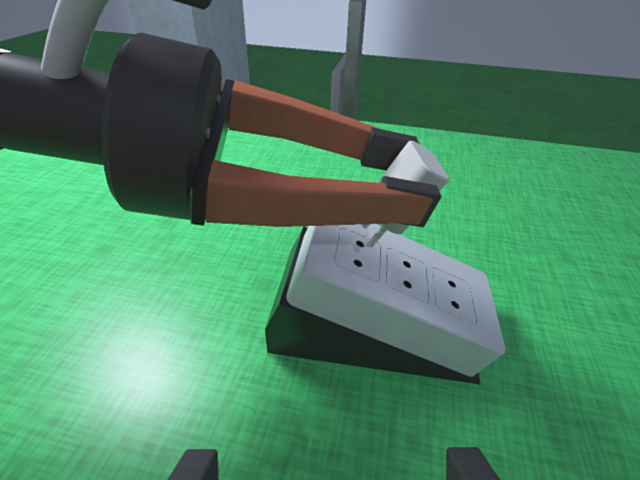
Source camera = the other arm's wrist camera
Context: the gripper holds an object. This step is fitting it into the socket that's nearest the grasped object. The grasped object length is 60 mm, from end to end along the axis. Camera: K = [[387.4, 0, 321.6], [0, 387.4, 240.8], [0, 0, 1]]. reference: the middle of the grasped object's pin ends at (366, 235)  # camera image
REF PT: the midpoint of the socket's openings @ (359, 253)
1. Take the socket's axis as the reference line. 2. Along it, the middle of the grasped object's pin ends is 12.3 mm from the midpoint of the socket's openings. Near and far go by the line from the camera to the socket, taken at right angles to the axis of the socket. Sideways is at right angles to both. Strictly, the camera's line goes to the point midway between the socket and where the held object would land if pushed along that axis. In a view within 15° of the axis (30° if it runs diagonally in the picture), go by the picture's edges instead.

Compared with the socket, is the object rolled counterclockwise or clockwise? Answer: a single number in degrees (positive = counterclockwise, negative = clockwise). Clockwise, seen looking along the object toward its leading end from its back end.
13

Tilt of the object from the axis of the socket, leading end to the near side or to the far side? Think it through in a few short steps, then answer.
If it were straight, the object would be seen about 56° from end-on
It's seen about 64° from end-on
Its back end leans 64 - 56 = 8° to the far side, so its leading end points to the near side
=> Near side

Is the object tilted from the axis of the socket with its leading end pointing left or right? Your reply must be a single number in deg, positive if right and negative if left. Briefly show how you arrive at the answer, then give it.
Leading end at (366, 235)
50 mm back along its center line: (417, 173)
If it were straight, that would be at (408, 172)
The difference has a component of 7.6 px right
At about 1.82 px/mm, that's 7.6 / 1.82 = 4.2 mm
Its back end leans asin(4.2 / 50) = 5° that way, so its leading end points left
=> -5

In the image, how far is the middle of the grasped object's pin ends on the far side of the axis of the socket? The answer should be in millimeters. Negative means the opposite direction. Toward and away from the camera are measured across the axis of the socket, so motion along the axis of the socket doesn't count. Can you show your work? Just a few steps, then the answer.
Leading end at (366, 235), socket at (359, 253)
Gap along the axis ≈ 12.3 mm
Pushed straight in, it lands at (357, 248)
Its miss has a component of 2.9 px to the far side
Scale that way ≈ 0.94 px/mm
Offset = 2.9 / 0.94 = 3.1 mm
=> 3.1
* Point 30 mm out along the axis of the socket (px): (381, 219)
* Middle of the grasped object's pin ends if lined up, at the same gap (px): (368, 240)
